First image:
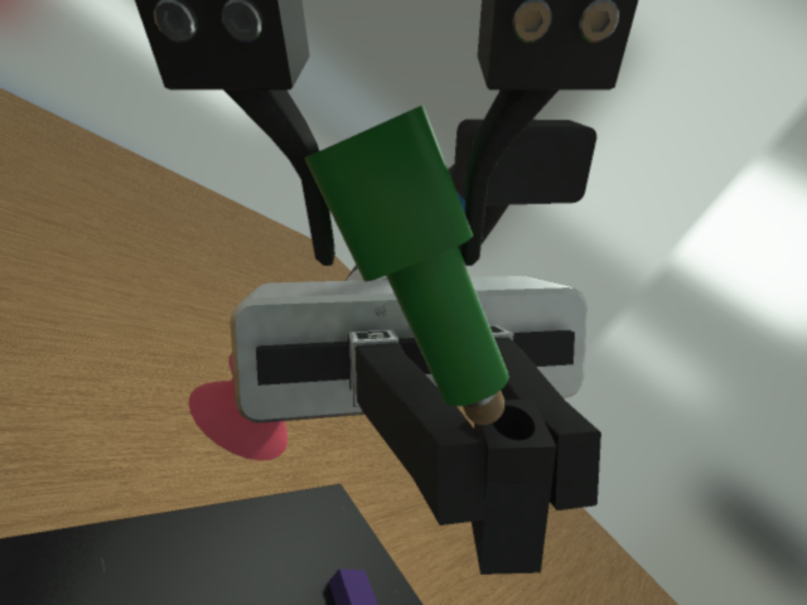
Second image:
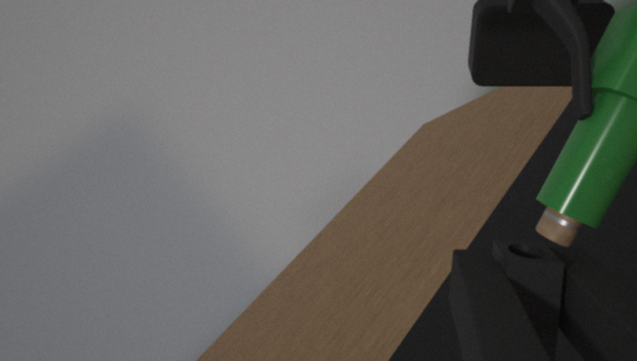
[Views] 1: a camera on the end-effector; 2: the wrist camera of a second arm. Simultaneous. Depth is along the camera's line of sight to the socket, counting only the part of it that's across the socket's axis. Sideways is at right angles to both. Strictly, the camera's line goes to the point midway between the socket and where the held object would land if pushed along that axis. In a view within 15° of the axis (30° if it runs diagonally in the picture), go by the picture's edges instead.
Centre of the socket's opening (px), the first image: (512, 421)
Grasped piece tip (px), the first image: (485, 407)
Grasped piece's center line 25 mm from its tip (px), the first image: (441, 306)
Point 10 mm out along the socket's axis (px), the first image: (516, 381)
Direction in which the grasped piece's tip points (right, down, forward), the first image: [0.38, 0.86, 0.34]
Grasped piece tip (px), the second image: (551, 237)
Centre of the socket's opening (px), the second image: (526, 250)
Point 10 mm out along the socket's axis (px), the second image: (529, 214)
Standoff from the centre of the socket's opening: 3.9 mm
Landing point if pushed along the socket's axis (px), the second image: (550, 252)
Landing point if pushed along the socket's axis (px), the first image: (484, 422)
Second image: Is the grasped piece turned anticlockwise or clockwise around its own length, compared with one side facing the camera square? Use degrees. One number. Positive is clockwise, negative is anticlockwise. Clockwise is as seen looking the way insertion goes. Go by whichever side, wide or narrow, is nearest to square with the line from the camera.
-22
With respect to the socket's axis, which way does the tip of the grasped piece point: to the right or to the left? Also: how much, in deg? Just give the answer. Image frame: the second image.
21° left
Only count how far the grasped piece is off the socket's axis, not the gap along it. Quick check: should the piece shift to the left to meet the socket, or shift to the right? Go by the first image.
It should shift to the right.
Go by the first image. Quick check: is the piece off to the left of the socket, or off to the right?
It's off to the left.
